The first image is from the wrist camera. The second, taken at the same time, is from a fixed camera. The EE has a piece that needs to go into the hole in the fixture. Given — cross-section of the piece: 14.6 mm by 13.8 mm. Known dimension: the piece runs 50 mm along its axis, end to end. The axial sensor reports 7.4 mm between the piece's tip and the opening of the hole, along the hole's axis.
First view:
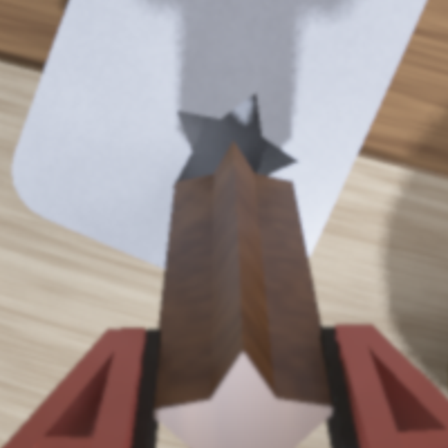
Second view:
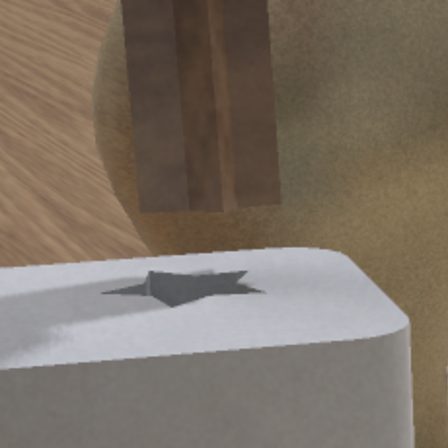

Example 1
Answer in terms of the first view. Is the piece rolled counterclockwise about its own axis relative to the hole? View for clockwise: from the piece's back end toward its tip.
Yes

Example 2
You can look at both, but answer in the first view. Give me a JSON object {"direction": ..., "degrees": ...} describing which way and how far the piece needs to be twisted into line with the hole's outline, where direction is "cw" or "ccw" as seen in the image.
{"direction": "cw", "degrees": 23}

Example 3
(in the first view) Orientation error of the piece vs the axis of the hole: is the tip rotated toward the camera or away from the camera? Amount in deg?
Toward, 1°

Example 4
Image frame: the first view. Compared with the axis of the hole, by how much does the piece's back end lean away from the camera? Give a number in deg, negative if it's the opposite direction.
1

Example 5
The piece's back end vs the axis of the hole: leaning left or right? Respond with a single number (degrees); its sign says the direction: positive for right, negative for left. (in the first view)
6

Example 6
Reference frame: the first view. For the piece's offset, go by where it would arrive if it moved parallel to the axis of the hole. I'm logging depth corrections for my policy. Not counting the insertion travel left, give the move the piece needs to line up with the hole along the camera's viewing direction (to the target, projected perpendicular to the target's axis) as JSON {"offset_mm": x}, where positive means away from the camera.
{"offset_mm": -3.1}

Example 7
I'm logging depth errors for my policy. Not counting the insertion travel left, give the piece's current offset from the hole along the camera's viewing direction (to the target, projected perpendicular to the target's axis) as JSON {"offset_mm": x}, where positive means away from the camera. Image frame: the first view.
{"offset_mm": 3.1}
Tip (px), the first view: (234, 199)
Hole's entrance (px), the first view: (229, 155)
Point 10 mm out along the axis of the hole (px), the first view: (222, 178)
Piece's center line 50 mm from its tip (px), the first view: (243, 432)
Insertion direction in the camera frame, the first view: [0.10, -0.23, 0.97]
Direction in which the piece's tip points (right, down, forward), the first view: [0.00, -0.28, 0.96]
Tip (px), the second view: (206, 207)
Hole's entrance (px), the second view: (187, 286)
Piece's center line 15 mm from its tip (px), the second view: (193, 53)
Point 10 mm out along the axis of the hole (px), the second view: (179, 187)
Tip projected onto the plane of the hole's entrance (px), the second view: (211, 279)
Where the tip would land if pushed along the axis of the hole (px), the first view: (238, 181)

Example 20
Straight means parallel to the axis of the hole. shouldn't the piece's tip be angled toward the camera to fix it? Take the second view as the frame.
no
